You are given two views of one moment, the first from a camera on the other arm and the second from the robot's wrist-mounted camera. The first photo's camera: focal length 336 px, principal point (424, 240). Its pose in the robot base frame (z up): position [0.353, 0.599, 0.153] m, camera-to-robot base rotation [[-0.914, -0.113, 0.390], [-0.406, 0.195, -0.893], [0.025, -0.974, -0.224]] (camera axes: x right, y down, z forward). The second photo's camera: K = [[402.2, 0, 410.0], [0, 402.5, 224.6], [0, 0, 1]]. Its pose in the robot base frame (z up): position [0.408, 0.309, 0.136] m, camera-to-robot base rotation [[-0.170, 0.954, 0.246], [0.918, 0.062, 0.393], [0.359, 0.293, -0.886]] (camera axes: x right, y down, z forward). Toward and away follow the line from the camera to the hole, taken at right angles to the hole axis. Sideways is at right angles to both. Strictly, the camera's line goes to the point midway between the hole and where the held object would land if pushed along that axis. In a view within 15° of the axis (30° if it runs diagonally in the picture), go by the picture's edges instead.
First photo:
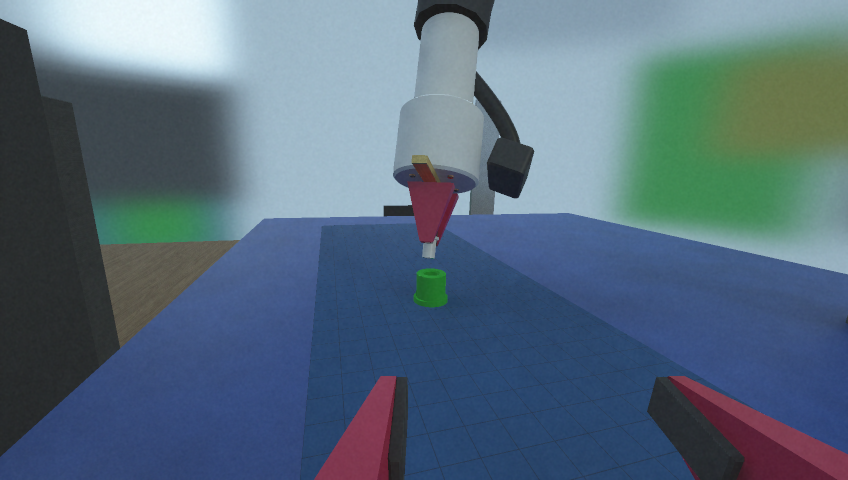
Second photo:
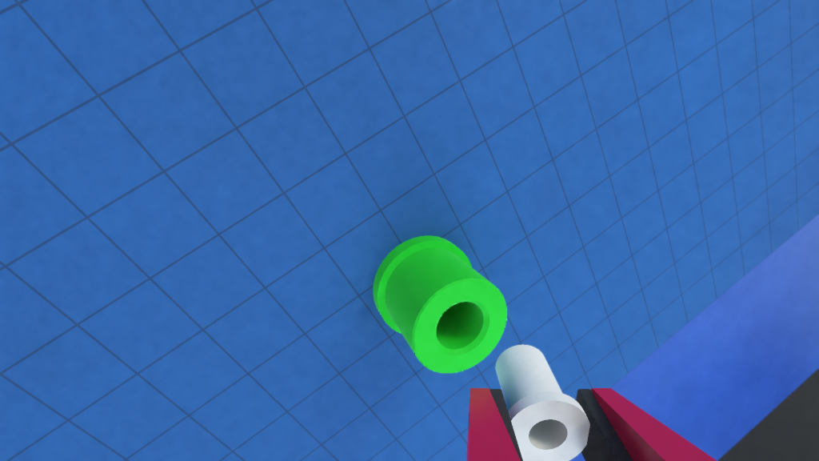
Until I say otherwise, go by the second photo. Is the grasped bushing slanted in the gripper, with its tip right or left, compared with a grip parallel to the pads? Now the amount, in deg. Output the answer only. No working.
0°
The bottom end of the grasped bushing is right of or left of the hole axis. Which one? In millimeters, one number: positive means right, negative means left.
3.4
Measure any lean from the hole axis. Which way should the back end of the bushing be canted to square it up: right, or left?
It should be canted right.
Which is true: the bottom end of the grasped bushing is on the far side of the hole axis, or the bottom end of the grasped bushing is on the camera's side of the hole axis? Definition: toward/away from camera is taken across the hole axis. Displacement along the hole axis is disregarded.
far side
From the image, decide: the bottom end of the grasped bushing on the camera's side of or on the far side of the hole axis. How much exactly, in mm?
far side, 5.0 mm
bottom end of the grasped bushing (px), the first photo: (428, 258)
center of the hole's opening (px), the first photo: (431, 272)
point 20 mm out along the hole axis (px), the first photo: (432, 249)
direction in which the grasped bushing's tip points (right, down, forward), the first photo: [-0.10, 0.99, -0.13]
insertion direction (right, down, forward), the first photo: [-0.03, 0.97, 0.22]
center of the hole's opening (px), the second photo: (462, 328)
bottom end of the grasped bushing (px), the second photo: (520, 366)
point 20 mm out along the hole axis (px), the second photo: (514, 385)
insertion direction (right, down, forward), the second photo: [-0.36, -0.29, 0.89]
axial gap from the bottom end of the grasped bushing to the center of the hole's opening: 14.0 mm
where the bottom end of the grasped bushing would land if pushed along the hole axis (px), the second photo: (484, 329)
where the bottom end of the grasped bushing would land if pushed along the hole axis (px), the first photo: (427, 274)
